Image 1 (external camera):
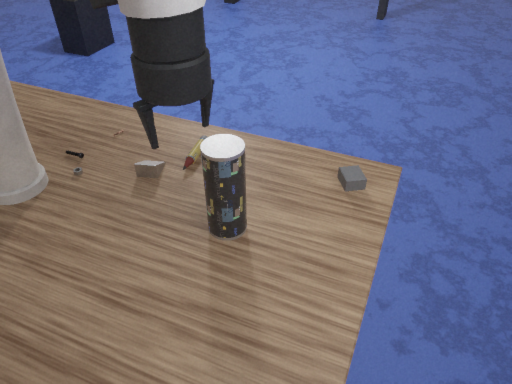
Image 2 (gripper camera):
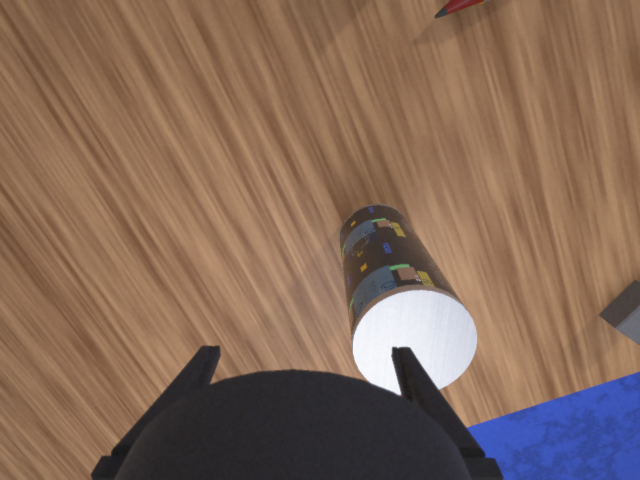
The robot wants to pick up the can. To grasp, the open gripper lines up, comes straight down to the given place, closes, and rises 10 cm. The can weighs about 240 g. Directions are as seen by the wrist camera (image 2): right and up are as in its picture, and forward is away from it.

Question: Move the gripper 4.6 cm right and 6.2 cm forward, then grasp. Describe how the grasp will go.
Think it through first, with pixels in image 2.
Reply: Open fingertips: (339, 316) and (458, 316)
Their height above the table: 10.0 cm
Way in: clear.
The fingers overlap it by 3.4 cm from their tips.
Width at the pads: 5.1 cm
Once gripped, the pads press on it about 10° from head-on.
Weight: about 240 g
Center of mass: (389, 277), 0.6 cm horizontally from the middle of where it's gripped
The pads can hold that.
Answer: It's held firmly, and lifts cleanly.

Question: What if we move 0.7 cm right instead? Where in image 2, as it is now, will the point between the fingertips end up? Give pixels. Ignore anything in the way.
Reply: (326, 350)

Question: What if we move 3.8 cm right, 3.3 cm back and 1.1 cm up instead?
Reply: (438, 345)

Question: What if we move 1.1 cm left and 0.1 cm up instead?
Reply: (276, 347)

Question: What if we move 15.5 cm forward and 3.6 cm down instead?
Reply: (313, 341)

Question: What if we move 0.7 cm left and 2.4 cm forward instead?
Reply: (291, 334)

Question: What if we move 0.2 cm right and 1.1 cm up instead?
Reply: (310, 319)

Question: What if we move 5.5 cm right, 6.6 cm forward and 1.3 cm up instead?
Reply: (416, 290)
